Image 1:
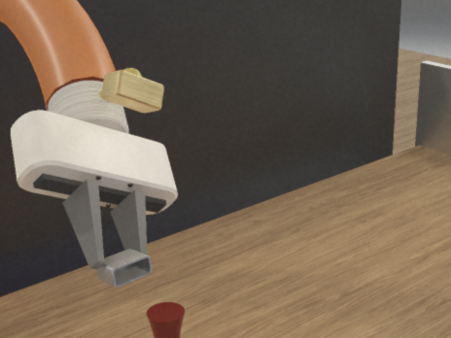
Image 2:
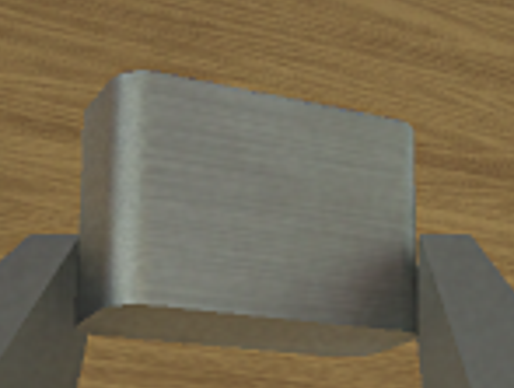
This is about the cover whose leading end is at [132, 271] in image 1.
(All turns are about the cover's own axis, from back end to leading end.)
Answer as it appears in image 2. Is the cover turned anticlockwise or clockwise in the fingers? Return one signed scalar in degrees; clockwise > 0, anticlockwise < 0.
26
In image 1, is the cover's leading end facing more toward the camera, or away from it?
Toward
